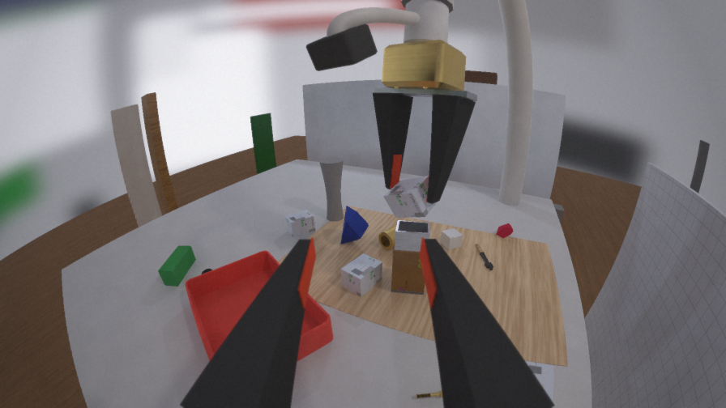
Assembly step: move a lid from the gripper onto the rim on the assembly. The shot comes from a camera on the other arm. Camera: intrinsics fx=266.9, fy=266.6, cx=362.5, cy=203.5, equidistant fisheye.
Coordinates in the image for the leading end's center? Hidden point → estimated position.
(417, 208)
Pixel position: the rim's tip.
(413, 226)
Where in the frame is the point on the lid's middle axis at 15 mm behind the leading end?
(411, 197)
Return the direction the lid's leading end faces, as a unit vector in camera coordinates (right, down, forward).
[0.50, 0.81, 0.31]
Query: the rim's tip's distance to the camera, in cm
29.7 cm
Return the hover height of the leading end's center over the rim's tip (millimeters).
21.9
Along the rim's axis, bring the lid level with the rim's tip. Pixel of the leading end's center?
(416, 226)
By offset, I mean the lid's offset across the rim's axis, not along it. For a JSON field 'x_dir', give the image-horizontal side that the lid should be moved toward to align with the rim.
left
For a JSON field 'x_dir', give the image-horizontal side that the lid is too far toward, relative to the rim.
right
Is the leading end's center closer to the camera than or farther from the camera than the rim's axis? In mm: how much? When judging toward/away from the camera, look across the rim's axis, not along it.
Can't tell exactly from this view: probably between 4.0 mm closer and 6.0 mm farther. I'd look again from closer, or from another side.
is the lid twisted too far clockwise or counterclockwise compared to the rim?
clockwise
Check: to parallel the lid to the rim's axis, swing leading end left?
yes
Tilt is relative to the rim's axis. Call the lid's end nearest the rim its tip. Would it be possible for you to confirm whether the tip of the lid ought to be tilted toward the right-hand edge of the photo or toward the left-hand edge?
It ought to be tilted toward the left-hand edge.
